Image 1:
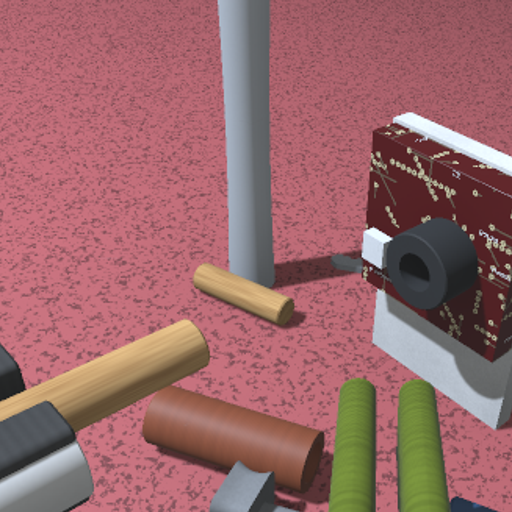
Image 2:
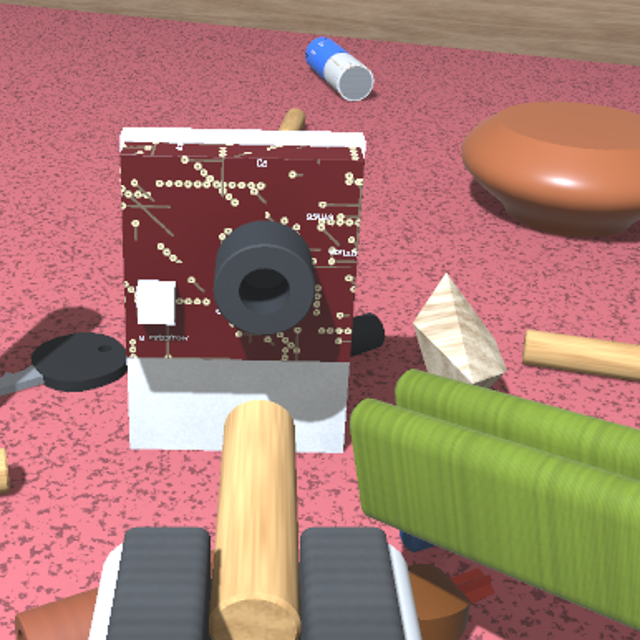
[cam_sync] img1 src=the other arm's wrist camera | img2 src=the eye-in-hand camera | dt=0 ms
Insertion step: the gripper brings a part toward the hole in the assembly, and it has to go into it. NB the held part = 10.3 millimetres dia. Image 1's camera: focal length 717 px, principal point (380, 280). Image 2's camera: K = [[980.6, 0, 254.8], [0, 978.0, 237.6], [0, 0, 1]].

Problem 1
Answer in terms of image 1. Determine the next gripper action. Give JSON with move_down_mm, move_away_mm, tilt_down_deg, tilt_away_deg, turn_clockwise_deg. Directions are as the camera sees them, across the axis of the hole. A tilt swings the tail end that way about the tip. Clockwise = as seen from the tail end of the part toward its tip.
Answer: {"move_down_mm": 7.8, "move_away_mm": 5.8, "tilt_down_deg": 0, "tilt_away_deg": -1, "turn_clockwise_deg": 0}
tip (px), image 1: (196, 342)
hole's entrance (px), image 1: (414, 272)
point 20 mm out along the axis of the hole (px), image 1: (357, 302)
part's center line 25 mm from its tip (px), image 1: (72, 401)
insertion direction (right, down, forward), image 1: [0.71, -0.36, 0.61]
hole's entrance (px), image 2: (264, 291)
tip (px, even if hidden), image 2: (259, 427)
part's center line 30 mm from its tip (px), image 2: (255, 578)
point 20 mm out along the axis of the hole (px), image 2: (265, 339)
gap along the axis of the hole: 63 mm
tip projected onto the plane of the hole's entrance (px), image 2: (258, 249)
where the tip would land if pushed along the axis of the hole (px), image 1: (414, 238)
